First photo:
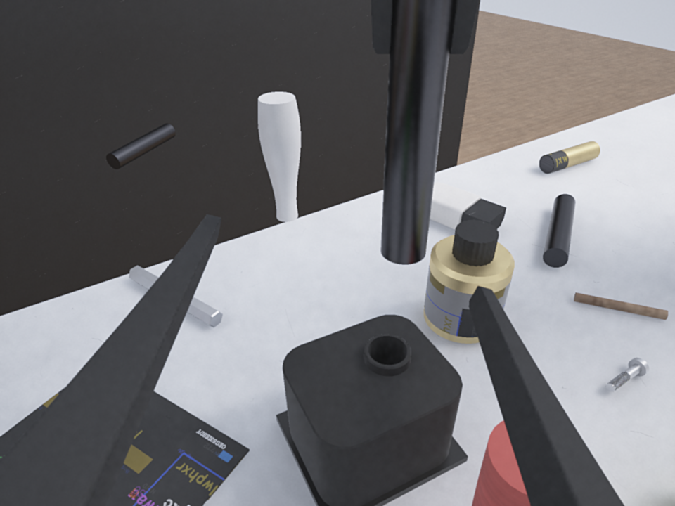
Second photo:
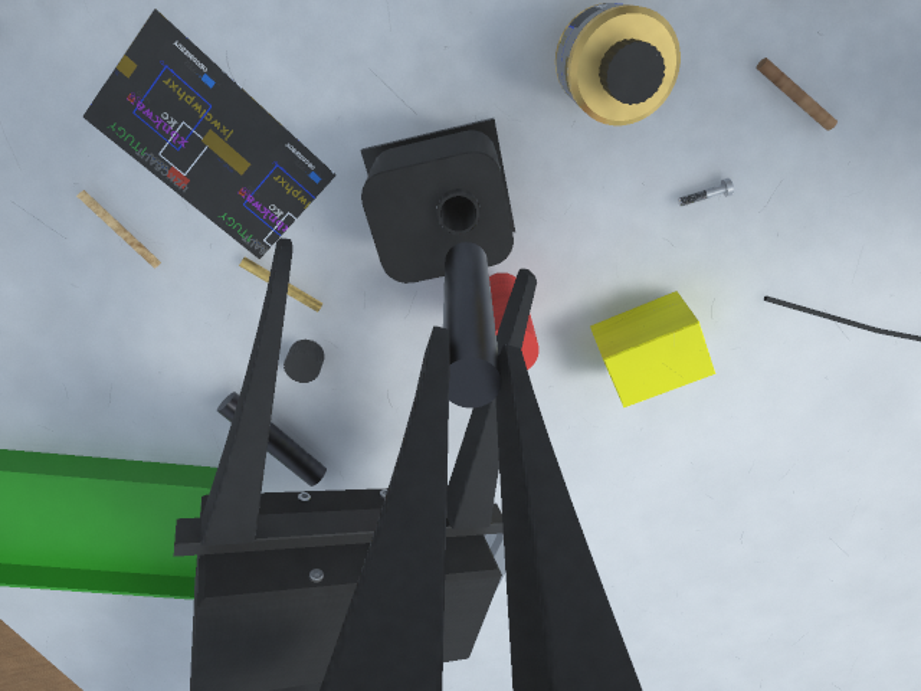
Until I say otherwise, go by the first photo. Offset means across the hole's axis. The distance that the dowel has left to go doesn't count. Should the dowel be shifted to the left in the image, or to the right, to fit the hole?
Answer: It should be shifted to the left.

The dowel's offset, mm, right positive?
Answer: 2.4 mm

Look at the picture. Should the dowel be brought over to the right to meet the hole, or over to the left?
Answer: left
